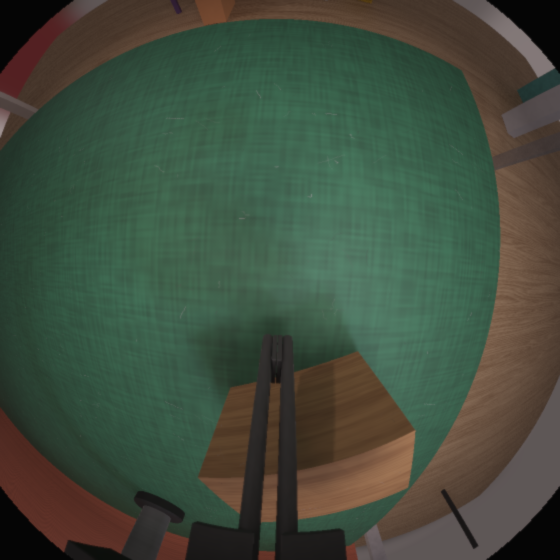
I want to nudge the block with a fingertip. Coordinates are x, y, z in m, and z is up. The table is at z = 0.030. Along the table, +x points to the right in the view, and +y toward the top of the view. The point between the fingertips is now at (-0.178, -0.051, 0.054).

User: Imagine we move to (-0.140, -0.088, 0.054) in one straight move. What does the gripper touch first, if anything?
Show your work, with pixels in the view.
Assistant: Path of the gripper's tip: (277, 347) to (339, 397)
Height above the table: 0.024 m to 0.024 m
After 0.009 m, a finger hits the block at (303, 469).
Answer: The block
